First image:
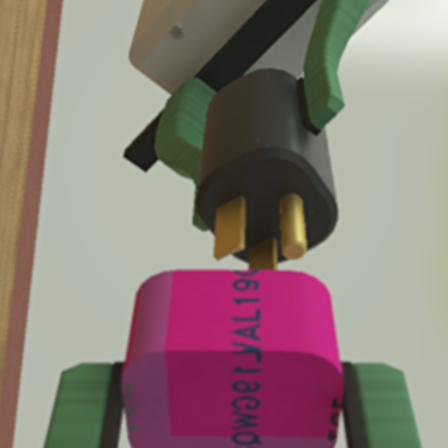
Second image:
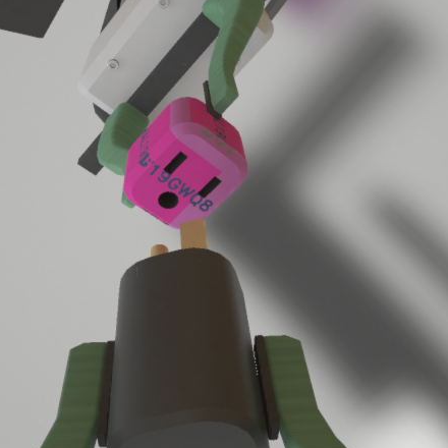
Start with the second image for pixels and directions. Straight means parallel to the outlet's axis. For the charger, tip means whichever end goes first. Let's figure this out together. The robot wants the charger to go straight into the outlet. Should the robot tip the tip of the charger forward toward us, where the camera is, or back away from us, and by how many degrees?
Back away from us, 2 degrees.
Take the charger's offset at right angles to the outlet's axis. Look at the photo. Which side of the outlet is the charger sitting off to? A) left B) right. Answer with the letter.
A
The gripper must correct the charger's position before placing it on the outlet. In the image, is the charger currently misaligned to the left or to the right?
To the left
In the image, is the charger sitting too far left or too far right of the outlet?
Left
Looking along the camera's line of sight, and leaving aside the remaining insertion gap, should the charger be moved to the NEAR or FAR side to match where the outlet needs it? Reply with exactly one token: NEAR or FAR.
NEAR
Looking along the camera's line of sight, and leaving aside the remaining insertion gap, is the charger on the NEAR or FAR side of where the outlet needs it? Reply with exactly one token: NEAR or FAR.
FAR
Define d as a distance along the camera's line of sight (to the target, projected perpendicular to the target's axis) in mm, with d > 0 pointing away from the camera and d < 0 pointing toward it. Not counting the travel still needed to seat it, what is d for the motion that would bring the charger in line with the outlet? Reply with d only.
-6
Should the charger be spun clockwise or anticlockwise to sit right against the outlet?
anticlockwise
